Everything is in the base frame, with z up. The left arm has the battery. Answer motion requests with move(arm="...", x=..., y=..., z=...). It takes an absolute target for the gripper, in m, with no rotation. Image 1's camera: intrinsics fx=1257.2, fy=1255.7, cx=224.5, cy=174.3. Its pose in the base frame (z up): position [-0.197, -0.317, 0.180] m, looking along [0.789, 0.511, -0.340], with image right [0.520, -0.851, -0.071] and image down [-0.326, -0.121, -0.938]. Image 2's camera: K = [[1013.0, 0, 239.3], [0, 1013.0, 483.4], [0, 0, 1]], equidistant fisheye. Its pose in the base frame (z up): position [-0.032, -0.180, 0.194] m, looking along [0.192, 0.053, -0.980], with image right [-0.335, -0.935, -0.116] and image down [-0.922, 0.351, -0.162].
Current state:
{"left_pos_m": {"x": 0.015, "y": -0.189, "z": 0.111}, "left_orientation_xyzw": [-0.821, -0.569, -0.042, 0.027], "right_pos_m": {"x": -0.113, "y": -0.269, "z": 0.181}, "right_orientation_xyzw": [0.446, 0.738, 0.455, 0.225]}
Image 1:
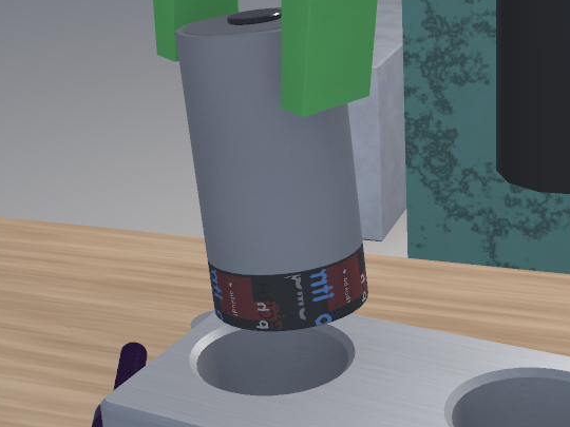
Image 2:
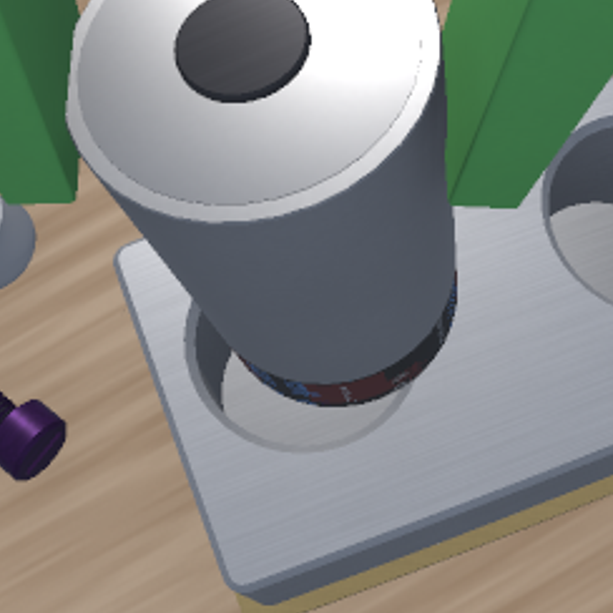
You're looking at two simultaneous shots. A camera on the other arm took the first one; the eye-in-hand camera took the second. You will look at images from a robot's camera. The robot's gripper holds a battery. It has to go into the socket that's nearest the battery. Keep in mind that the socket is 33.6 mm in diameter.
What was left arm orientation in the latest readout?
[-0.821, -0.569, -0.042, 0.027]

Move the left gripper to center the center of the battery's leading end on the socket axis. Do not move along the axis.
move(arm="left", x=0.015, y=-0.183, z=0.111)

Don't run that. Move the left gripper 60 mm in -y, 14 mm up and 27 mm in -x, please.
move(arm="left", x=-0.012, y=-0.249, z=0.125)
